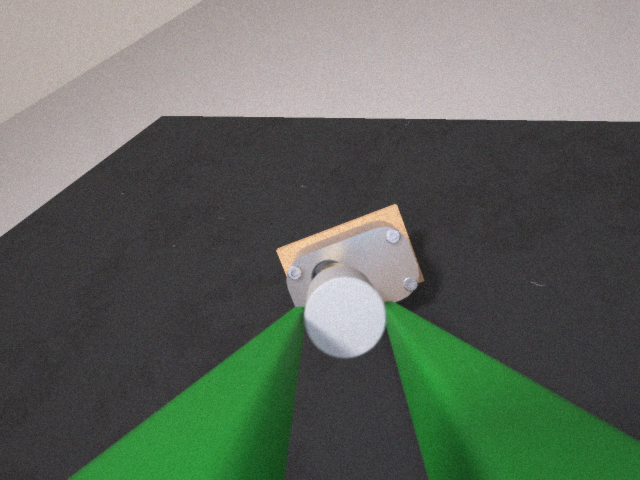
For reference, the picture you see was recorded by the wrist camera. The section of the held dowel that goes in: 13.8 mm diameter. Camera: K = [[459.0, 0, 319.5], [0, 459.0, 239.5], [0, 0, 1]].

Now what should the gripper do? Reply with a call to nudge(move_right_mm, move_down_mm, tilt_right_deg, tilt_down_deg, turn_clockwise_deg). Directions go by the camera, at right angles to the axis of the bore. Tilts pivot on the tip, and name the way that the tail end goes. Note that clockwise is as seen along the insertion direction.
nudge(-2.6, 0.1, -2, 5, 0)
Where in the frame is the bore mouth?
[329, 277]
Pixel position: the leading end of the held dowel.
[335, 279]
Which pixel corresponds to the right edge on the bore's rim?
[345, 277]
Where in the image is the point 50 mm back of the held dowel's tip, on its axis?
[341, 303]
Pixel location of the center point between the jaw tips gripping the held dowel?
[343, 309]
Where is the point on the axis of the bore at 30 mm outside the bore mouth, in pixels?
[328, 296]
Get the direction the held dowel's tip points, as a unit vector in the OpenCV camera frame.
[0.00, -0.07, 1.00]
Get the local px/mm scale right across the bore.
2.4
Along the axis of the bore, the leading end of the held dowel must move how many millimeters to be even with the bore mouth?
Can't tell exactly from nearly end-on: probably 0 to 19 mm. A look from the side would settle it.
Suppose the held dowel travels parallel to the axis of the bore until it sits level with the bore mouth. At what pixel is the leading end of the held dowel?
[335, 277]
